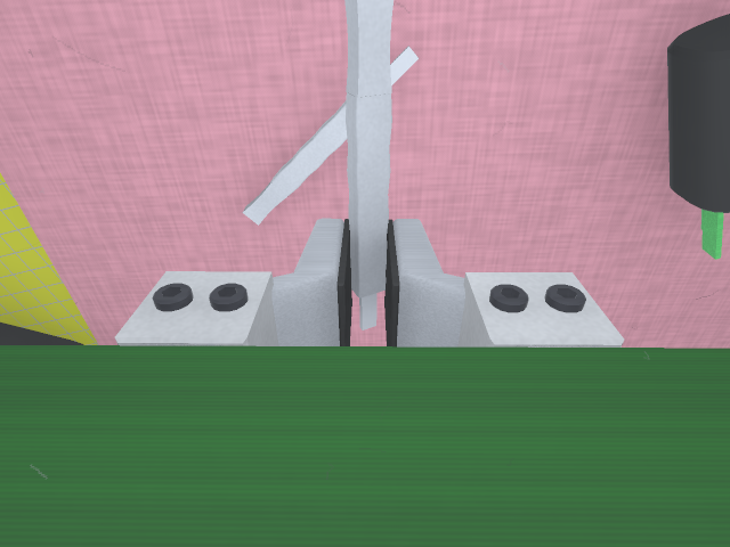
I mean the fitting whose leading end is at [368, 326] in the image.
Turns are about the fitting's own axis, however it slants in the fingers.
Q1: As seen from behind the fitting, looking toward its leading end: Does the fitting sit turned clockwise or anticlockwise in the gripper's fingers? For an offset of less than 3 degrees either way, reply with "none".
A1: anticlockwise
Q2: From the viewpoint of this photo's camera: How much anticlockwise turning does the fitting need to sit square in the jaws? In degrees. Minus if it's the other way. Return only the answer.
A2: -27.4
